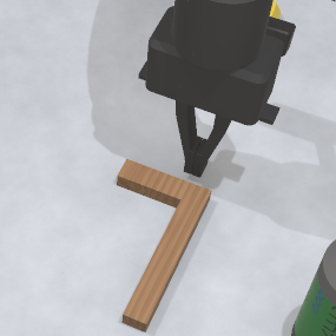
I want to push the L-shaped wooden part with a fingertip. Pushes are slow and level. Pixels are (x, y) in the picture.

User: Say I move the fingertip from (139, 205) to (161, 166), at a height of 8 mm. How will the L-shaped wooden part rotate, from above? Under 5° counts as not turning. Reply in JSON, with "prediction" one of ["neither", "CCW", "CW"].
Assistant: {"prediction": "CW"}
